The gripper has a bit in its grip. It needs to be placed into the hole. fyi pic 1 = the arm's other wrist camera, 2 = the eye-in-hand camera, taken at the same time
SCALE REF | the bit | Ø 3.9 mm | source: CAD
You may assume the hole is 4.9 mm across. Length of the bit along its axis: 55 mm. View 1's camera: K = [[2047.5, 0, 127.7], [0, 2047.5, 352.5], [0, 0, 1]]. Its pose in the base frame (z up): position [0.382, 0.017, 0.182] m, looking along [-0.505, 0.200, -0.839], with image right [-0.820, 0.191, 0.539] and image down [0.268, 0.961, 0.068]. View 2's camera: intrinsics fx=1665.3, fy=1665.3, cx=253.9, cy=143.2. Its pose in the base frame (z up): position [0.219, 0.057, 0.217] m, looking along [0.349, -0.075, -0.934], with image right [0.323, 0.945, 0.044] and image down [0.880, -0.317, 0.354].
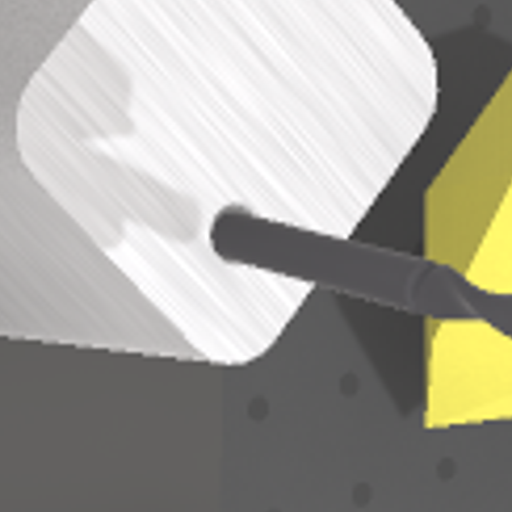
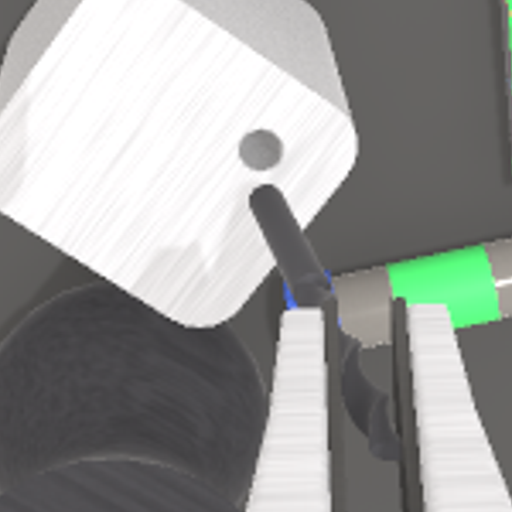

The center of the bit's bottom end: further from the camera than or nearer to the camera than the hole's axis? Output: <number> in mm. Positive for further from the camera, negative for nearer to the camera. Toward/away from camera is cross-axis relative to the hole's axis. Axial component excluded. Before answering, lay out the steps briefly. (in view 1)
View 1: leading end at [227, 234], hole at [236, 233]
View 2: leading end at [265, 199], hole at [260, 151]
Let g be the gap along the axis, d the offset away from view 1's camera, and s the offset downward in view 1
s ≈ 0.1 mm
In view 1 it looks -0.7 mm out along the axis: 0.58 g + 0.81 d = -0.7
In view 2 it looks 5.3 mm out along the axis: 0.36 g - 0.93 d + 0.06 s = 5.3
Solving: g = 4.4 mm, d = -4.0 mm
Final answer: -4.0

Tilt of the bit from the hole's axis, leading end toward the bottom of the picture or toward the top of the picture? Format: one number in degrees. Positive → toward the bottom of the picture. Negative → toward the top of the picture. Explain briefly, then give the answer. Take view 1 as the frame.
Leading end at [227, 234]
30 mm back along its center line: [478, 301]
If it were straight, that would be at [481, 242]
The difference has a component of 59.3 px toward the bottom of the picture
At about 14.57 px/mm, that's 59.3 / 14.57 = 4.1 mm
Its tail end leans asin(4.1 / 30) = 8° that way, so its leading end points toward the top of the picture
Final answer: -8

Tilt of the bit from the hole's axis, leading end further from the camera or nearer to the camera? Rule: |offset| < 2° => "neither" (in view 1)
neither
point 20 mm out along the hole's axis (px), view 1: [391, 238]
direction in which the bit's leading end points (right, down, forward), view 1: [-0.53, -0.20, 0.82]
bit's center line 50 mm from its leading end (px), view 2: [376, 418]
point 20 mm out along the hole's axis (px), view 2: [270, 221]
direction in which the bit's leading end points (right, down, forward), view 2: [-0.18, -0.33, 0.93]
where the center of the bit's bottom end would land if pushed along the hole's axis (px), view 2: [263, 184]
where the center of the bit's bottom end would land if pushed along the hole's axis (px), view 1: [197, 233]
